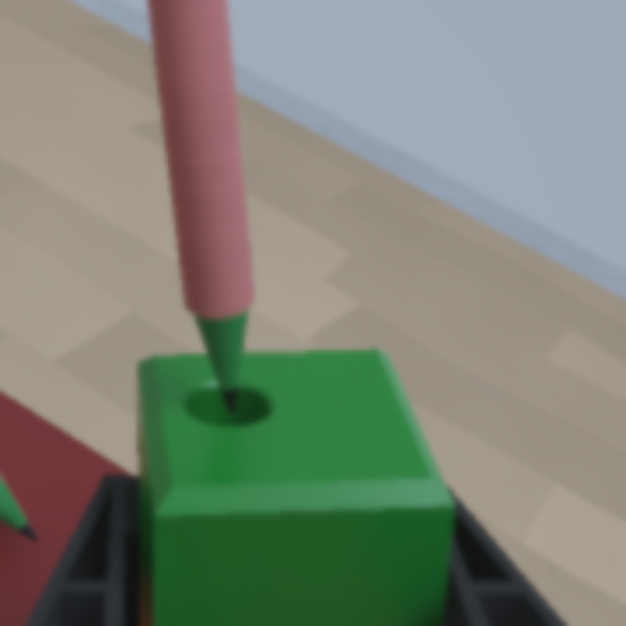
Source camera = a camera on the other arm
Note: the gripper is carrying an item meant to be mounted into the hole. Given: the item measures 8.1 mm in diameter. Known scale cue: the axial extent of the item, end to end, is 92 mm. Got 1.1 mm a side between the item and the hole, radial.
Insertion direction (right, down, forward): [0.00, 0.90, 0.44]
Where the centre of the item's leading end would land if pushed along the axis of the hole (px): [231, 411]
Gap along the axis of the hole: 0.2 mm
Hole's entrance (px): [228, 402]
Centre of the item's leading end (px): [231, 410]
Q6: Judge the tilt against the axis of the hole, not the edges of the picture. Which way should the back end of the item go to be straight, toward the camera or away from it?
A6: Away from the camera, by 4°.
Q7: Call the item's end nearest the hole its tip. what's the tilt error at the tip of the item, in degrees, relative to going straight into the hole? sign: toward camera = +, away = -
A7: -4°
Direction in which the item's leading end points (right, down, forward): [0.11, 0.86, 0.49]
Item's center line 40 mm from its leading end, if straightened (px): [241, 81]
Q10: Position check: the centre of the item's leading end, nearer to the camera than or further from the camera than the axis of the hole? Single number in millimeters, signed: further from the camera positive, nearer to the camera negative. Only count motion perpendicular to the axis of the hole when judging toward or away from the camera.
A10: -2.1
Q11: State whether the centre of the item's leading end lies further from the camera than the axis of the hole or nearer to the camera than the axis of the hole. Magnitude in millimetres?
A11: Nearer, 2.1 mm
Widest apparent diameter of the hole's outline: 87 px
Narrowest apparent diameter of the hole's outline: 43 px
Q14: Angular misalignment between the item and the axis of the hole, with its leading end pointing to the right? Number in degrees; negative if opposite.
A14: 7
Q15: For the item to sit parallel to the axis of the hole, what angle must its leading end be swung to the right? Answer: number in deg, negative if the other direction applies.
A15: -7
